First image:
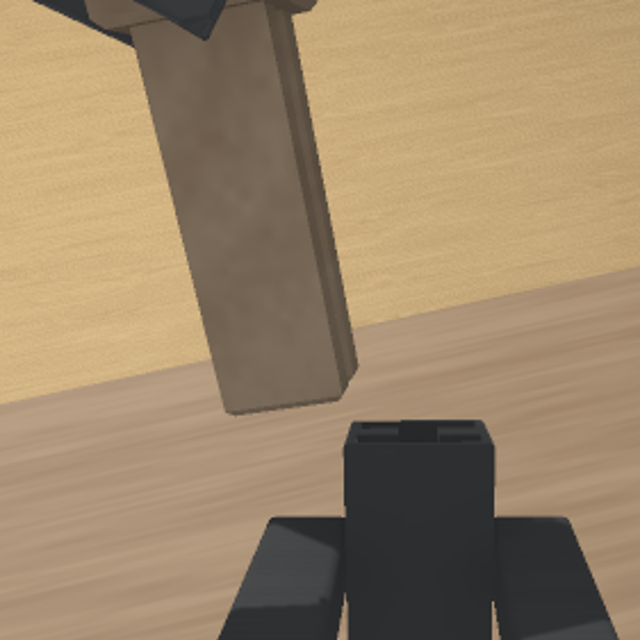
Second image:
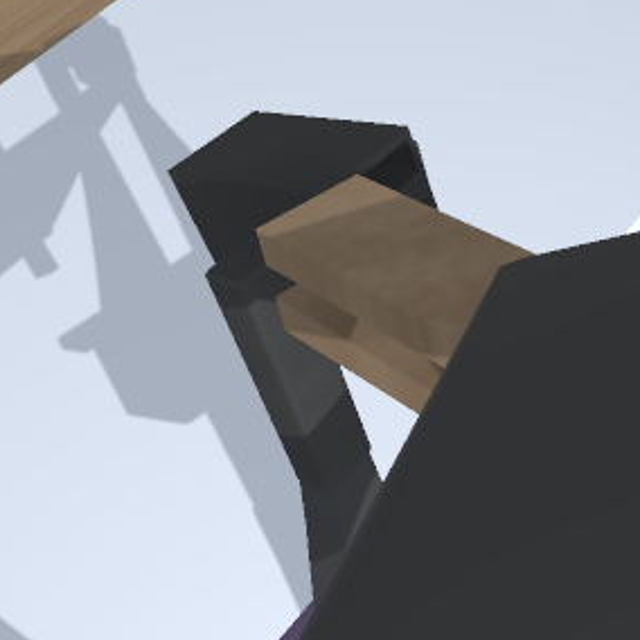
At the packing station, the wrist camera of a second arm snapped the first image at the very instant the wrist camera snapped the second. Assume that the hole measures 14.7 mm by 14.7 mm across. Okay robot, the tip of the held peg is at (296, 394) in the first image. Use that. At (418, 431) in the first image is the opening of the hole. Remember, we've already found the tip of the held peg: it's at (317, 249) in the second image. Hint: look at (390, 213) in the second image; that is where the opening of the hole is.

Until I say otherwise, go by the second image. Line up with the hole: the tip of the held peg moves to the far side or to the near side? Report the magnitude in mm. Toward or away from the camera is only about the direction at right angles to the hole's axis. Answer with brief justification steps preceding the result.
The second image: tip at (317, 249), hole at (390, 213)
The first image: tip at (296, 394), hole at (418, 431)
Let g be the gap along the axis, d the offset away from the second image's camera, and s the offset downward in the second image
s ≈ 6.2 mm
In the second image it looks -7.9 mm out along the axis: 0.72 g + 0.69 d - 0.02 s = -7.9
In the first image it looks 4.6 mm out along the axis: 0.99 g - 0.11 d - 0.13 s = 4.6
Solving: g = 3.8 mm, d = -15.2 mm
Final answer: 15.2 mm to the far side
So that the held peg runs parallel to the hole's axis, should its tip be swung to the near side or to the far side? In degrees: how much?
2° to the near side
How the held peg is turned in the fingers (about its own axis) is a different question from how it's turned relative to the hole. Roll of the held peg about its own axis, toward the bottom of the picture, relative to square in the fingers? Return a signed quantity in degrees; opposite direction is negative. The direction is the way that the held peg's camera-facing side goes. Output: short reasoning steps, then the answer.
Across its tip, its midline runs from (272, 275) to (358, 225)
Square in the fingers, that would run from (274, 280) to (357, 220)
So it's rolled about 7° toward the top of the picture
Final answer: -7
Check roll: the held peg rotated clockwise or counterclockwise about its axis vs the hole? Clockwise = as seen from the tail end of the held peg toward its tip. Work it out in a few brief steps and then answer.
Across its tip, its midline runs from (272, 275) to (358, 225)
Matched to the hole, that would run from (274, 279) to (357, 220)
So it's rolled about 6° clockwise
Final answer: clockwise
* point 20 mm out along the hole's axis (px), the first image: (418, 259)
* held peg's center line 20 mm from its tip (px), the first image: (260, 231)
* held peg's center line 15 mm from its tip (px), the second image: (397, 292)
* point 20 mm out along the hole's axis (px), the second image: (506, 232)
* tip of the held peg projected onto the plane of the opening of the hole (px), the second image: (296, 245)
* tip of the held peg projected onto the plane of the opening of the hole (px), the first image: (297, 423)
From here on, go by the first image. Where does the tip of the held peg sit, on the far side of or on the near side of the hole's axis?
far side
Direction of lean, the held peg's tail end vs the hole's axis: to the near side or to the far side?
near side
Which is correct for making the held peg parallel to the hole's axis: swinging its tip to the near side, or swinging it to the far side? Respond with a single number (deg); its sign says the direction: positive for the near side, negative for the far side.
6
